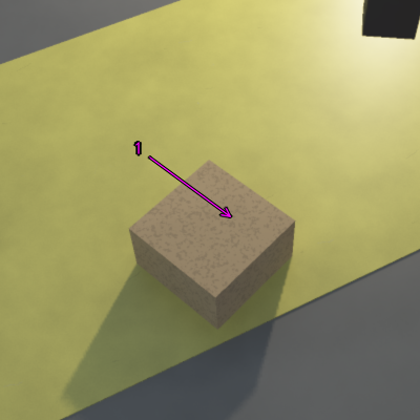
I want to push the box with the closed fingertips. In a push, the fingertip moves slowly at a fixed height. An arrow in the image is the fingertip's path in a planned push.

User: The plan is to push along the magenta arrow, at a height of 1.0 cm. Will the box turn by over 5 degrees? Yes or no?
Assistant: Yes
